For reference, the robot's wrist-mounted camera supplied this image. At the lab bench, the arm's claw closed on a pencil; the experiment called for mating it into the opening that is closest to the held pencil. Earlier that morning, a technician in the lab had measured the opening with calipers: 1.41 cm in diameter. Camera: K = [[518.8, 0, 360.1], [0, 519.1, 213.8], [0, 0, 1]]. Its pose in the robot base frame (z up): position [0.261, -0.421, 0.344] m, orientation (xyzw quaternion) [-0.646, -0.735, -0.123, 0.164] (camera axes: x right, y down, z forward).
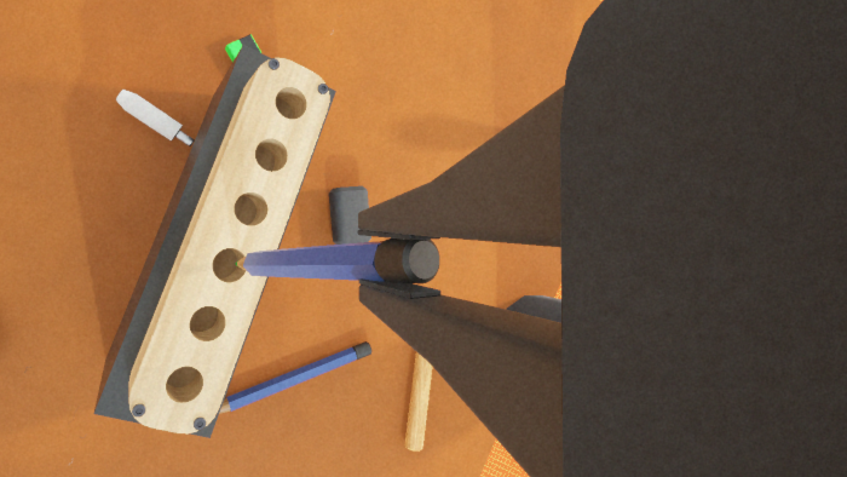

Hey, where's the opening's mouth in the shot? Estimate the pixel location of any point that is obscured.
x=229, y=265
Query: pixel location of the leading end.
x=236, y=263
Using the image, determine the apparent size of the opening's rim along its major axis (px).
35 px
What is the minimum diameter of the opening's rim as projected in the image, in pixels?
34 px
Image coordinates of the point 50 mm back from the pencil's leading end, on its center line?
x=283, y=262
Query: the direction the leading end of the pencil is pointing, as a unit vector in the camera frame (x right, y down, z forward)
[-0.51, 0.09, 0.85]
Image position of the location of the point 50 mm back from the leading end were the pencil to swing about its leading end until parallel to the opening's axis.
x=264, y=272
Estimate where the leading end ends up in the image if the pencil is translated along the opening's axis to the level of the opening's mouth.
x=236, y=263
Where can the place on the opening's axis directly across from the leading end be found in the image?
x=230, y=265
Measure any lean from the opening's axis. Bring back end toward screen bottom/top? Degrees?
Toward screen bottom, 3°
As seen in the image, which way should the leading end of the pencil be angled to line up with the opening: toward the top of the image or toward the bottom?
top
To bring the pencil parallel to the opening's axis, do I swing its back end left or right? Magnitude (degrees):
Left, 7 deg
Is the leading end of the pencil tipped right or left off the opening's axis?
Left
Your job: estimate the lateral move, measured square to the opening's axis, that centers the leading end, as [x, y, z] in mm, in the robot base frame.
[0.9, -2.4, 0.0]
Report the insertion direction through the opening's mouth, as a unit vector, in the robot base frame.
[0.00, 0.00, -1.00]
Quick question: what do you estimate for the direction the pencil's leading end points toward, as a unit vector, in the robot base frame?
[0.07, -0.12, -0.99]
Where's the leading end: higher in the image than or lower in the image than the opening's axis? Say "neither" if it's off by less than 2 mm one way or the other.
neither
